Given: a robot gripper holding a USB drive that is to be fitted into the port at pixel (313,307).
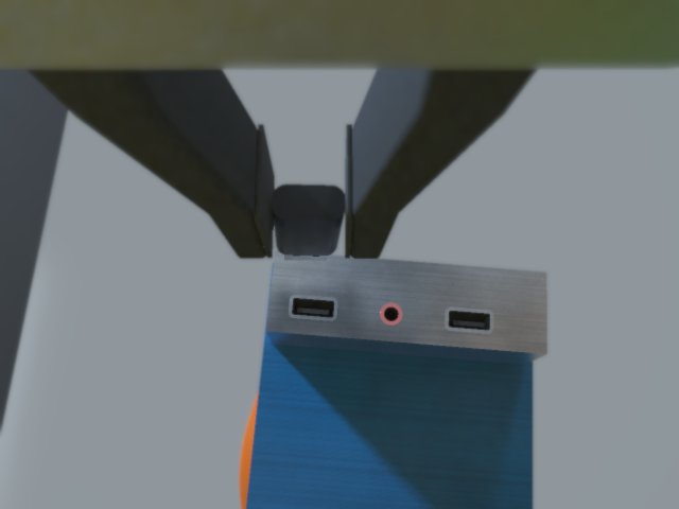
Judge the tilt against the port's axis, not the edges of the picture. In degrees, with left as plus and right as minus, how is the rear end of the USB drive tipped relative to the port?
-2°
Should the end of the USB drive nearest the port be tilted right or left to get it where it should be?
right
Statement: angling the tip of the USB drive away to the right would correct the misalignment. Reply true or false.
true
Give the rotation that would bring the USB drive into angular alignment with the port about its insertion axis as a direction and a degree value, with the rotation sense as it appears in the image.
clockwise 4 deg
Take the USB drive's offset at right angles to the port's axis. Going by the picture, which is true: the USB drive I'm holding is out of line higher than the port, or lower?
higher
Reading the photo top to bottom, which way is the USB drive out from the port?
Toward the top
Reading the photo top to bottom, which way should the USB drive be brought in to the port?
Toward the bottom
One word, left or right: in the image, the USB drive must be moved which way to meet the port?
right
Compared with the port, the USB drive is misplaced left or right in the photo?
Left
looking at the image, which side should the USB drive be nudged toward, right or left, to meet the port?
right
